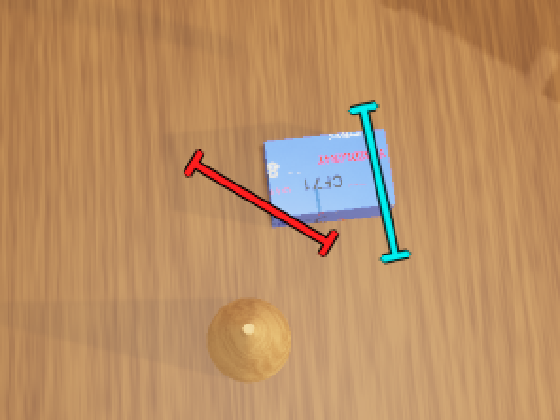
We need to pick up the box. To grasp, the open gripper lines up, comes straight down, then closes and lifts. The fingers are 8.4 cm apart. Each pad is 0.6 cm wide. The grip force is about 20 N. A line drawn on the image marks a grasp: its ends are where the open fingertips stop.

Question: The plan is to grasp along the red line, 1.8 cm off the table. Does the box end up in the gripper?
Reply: No.
